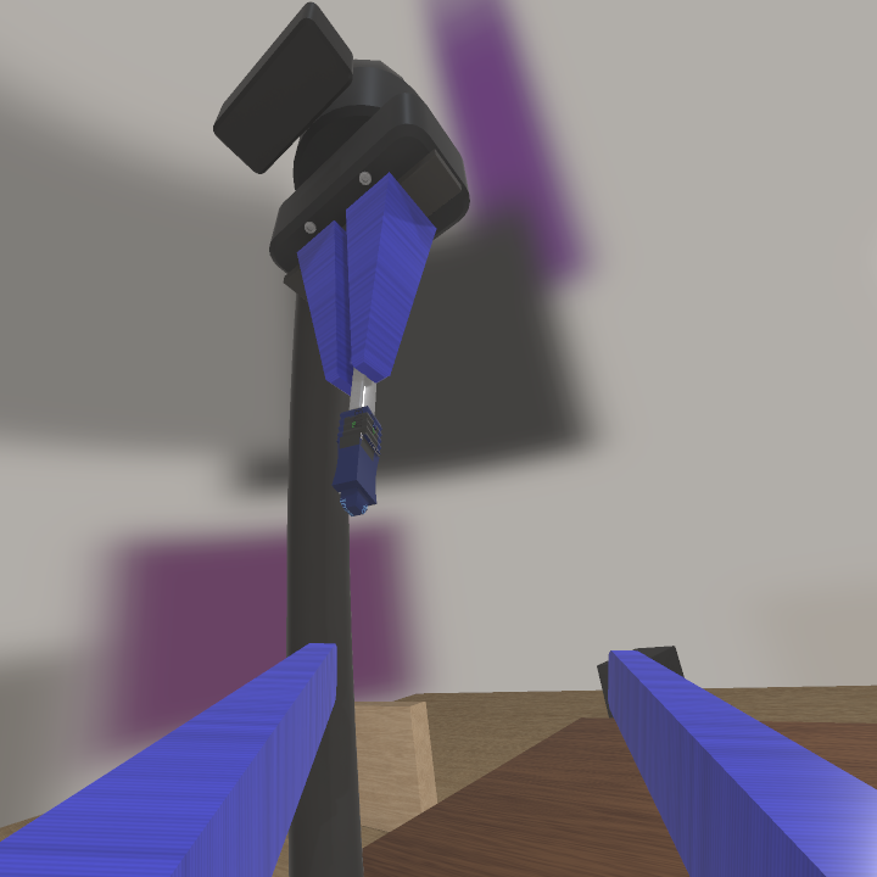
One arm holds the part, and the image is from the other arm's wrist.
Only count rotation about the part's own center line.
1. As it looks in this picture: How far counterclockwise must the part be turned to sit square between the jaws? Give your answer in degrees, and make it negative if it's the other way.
19
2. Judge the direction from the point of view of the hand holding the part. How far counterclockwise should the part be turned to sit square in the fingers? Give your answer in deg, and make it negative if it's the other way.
-19
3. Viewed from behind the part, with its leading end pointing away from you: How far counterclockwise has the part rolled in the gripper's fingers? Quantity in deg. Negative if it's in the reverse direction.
19
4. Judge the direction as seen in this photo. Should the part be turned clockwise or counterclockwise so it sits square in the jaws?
Counterclockwise
